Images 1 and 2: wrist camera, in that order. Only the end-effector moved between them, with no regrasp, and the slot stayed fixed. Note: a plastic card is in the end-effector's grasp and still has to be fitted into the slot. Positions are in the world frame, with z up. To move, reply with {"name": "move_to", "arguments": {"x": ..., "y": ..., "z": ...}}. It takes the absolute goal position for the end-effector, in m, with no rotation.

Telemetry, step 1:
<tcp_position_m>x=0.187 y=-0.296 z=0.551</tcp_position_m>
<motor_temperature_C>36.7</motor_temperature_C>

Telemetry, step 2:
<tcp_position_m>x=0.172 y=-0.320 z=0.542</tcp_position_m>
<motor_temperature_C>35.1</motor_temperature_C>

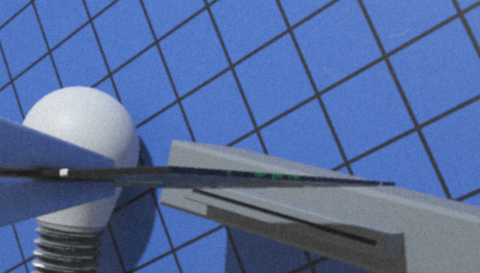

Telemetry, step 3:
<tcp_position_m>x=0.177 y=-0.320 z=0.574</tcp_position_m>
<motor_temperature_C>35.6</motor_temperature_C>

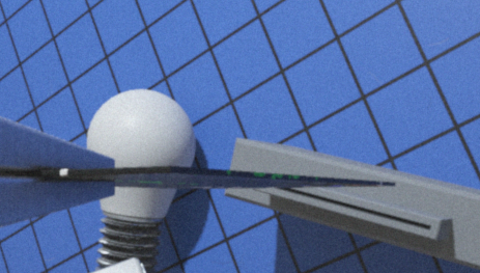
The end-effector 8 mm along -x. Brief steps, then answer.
Now at x=0.177 y=-0.320 z=0.574
Move by x=-0.008 y=0.000 z=0.000
x: 0.177 - 0.008 = 0.169
y: -0.320 + 0.000 = -0.320
z: 0.574 + 0.000 = 0.574
=> {"name": "move_to", "arguments": {"x": 0.169, "y": -0.320, "z": 0.574}}
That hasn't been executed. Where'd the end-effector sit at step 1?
x=0.187 y=-0.296 z=0.551
